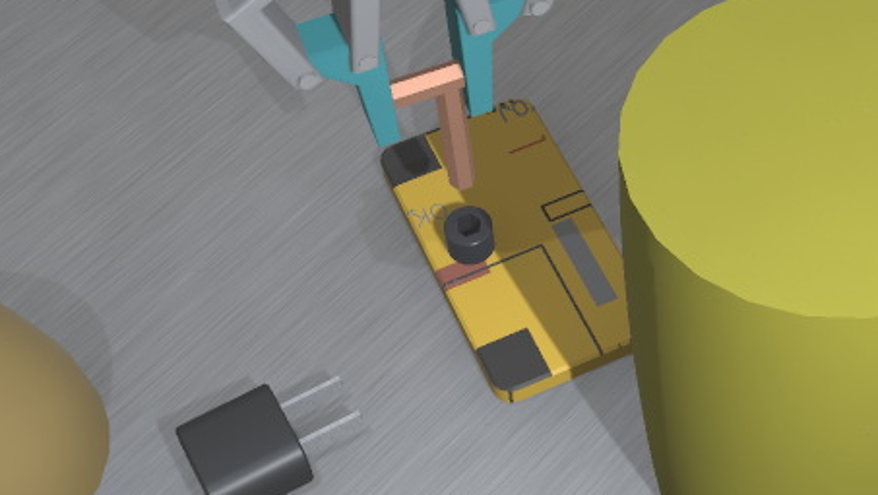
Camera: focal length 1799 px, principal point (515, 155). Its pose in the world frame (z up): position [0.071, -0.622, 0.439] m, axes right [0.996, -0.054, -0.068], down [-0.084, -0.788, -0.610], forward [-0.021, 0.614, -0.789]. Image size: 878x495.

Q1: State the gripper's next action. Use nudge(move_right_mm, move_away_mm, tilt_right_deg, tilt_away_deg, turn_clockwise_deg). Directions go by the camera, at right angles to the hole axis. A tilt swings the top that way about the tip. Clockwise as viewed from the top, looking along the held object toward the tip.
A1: nudge(-0.4, 4.4, 0, 0, -4)

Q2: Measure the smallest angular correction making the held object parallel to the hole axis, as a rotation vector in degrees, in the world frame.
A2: [0, 0, 0]

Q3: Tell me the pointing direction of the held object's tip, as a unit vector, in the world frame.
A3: [0.00, 0.00, -1.00]

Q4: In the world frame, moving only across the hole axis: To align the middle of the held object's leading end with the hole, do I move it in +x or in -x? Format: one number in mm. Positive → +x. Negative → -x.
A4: -0.8
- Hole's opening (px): (467, 224)
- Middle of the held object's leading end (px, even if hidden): (462, 180)
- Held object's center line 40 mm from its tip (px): (448, 87)
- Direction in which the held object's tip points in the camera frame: [0.07, 0.61, 0.79]

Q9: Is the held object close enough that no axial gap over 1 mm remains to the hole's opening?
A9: No
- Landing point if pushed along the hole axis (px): (471, 236)
